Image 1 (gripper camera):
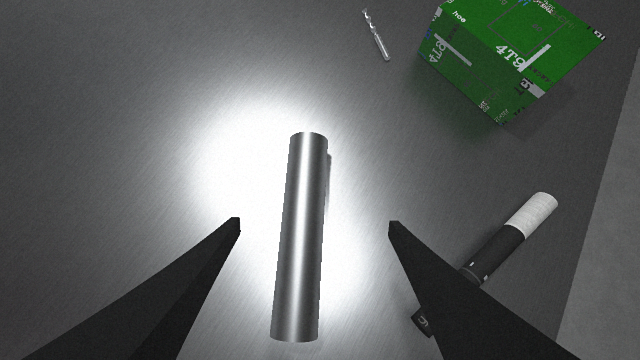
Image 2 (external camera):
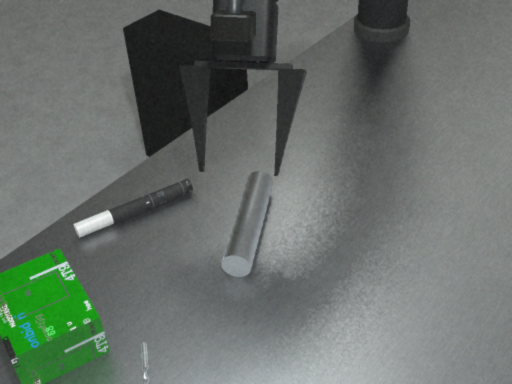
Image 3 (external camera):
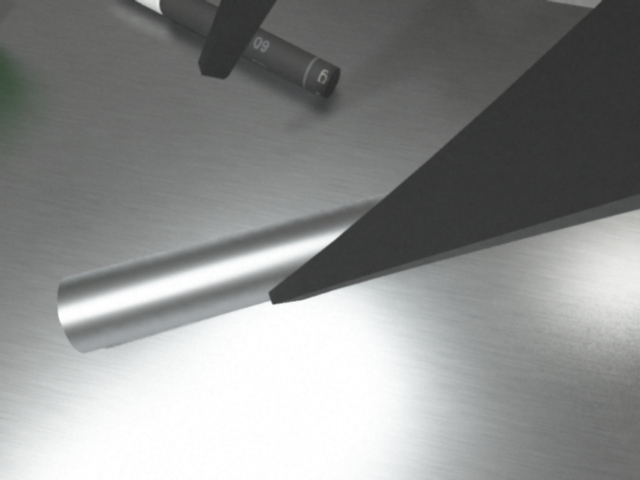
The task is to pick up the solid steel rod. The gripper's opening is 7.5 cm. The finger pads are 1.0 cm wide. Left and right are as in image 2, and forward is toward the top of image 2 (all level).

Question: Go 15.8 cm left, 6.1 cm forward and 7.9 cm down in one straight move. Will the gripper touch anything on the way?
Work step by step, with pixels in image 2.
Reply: Path of the gripper's tip: [238, 173] to [111, 199]
Height above the table: 7.3 cm to -0.5 cm
After 14.2 cm, a finger hits the marker at [171, 193].
Answer: Yes.
